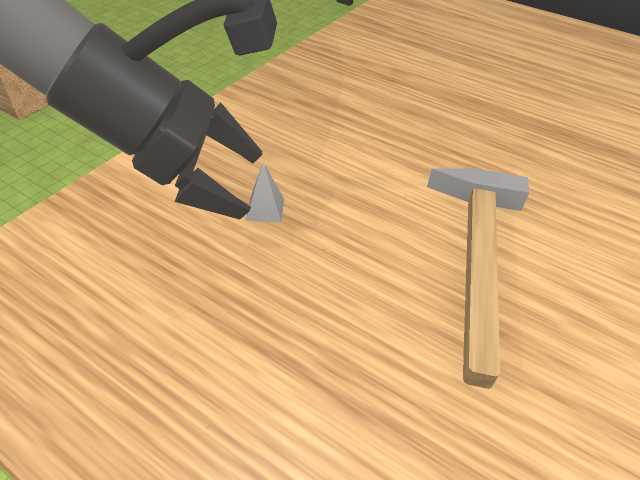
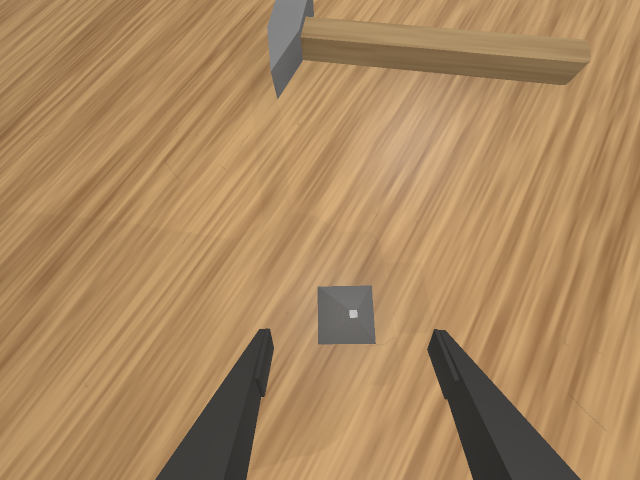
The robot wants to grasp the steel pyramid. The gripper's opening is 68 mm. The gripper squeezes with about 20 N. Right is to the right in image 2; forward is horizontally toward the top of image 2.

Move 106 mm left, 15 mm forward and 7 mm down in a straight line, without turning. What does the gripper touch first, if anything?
The steel pyramid
